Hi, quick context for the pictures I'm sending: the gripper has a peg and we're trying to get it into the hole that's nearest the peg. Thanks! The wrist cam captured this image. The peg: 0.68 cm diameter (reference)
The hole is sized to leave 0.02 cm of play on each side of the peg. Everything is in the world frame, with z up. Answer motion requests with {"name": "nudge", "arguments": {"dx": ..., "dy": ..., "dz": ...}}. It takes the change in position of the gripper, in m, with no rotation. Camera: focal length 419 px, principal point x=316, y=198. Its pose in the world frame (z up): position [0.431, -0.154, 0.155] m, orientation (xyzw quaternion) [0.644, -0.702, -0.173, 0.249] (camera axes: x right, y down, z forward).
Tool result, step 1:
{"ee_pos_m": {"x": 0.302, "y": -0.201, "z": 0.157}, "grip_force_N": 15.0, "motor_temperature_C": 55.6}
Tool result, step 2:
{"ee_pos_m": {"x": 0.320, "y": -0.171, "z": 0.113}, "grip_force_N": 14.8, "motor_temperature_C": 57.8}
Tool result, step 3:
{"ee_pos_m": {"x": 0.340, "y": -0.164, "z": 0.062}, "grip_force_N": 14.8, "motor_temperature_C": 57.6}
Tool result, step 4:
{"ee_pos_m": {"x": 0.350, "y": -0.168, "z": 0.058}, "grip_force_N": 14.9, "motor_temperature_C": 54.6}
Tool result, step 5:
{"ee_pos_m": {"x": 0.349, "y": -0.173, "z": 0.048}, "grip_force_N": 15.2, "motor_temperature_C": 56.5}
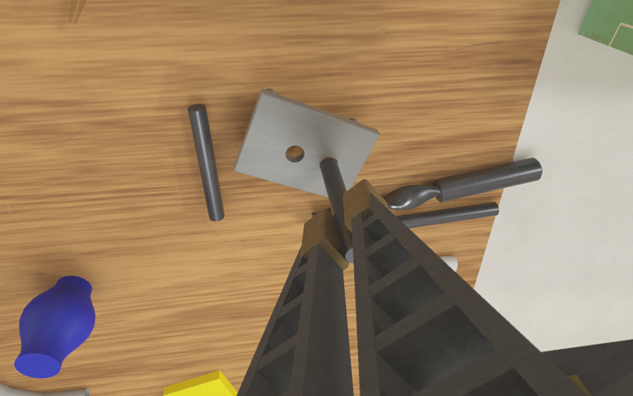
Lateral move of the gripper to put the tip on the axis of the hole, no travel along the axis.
{"name": "nudge", "arguments": {"dx": 0.000, "dy": 0.000, "dz": 0.000}}

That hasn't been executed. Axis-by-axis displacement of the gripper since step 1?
{"x": 0.047, "y": 0.028, "z": -0.109}
